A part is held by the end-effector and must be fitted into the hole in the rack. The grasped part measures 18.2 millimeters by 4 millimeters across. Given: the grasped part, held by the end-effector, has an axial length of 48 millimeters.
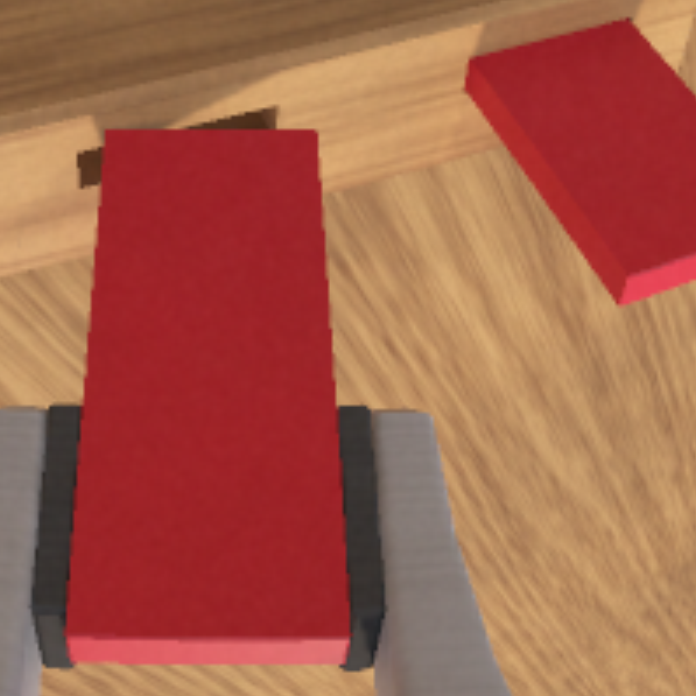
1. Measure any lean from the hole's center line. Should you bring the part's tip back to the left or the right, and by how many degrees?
The left, 19°
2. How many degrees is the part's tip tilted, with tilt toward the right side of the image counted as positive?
19°
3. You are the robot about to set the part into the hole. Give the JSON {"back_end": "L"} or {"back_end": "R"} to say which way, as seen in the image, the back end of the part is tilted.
{"back_end": "L"}
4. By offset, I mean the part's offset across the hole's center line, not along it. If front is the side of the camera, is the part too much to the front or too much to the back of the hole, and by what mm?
Too much to the front, 1.9 mm.
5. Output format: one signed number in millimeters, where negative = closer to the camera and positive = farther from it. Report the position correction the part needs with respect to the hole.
1.9
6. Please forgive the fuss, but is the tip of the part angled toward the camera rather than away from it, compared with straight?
No
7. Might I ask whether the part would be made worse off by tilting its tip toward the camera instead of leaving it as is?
No
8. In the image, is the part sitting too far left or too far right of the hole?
Right
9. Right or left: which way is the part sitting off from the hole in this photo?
right
